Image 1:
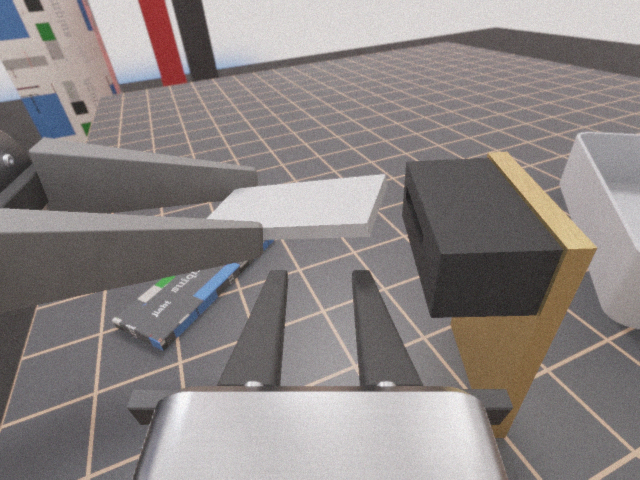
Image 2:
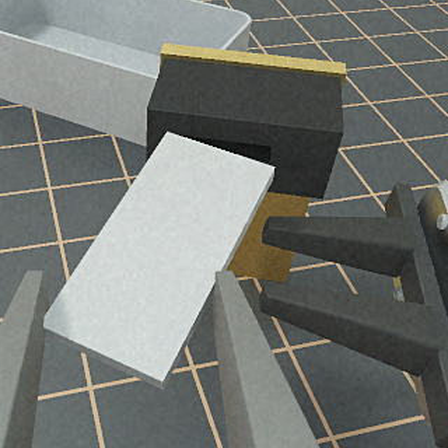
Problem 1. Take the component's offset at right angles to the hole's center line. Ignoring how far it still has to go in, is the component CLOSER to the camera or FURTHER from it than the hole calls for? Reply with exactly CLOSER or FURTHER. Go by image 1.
CLOSER
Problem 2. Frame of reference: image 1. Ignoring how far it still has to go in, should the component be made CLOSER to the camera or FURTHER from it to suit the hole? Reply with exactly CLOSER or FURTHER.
FURTHER
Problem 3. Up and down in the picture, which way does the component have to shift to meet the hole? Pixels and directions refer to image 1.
Down
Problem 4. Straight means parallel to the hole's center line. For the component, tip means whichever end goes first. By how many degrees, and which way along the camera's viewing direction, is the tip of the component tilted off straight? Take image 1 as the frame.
20° toward the camera
